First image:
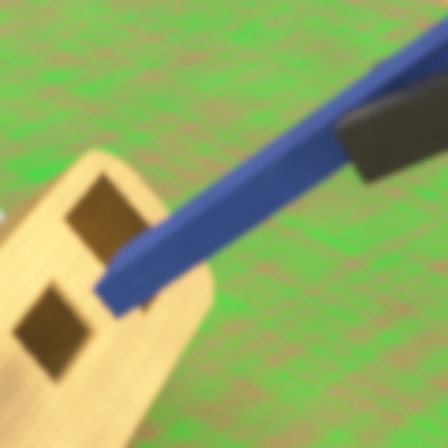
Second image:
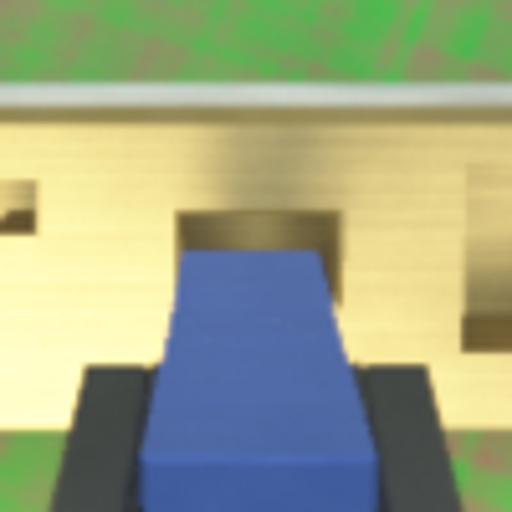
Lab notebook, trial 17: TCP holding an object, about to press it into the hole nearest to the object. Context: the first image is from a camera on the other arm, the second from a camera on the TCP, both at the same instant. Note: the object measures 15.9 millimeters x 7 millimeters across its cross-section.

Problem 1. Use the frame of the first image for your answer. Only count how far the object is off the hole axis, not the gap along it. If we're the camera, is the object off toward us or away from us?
toward us

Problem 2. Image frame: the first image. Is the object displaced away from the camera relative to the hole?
No

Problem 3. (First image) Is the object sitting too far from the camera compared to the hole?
No
